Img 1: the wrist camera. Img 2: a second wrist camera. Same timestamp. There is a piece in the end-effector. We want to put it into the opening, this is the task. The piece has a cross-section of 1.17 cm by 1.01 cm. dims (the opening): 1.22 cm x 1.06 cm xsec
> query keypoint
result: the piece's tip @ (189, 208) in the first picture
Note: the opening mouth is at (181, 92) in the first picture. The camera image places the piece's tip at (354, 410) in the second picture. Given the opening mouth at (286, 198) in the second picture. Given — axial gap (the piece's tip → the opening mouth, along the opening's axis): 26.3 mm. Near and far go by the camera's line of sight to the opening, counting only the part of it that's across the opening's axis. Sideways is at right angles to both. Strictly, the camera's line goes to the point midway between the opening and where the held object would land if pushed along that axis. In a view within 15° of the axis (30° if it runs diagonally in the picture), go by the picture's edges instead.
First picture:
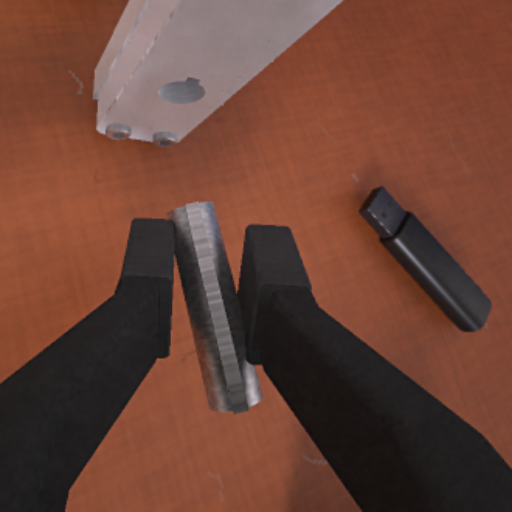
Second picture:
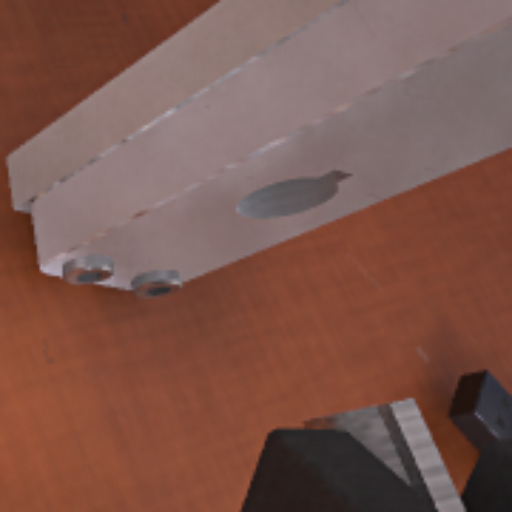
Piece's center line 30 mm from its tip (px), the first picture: (227, 365)
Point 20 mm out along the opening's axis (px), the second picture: (329, 354)
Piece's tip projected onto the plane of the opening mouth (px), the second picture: (295, 201)
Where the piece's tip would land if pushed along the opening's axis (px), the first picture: (188, 94)

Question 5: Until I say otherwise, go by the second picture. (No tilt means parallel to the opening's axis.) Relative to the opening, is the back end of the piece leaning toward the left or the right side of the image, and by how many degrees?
Toward the right side, 7 degrees

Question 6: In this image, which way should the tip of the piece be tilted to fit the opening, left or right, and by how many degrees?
Right, 7 degrees

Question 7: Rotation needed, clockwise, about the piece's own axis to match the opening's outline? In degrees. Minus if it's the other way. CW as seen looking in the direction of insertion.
23

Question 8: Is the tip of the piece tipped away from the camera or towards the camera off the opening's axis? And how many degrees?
Towards, 12°

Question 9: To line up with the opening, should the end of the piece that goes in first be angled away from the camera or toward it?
away

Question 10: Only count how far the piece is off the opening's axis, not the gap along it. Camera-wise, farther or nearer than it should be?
Farther

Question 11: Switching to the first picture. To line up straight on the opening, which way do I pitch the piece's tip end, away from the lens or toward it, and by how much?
Away from the lens, 6°
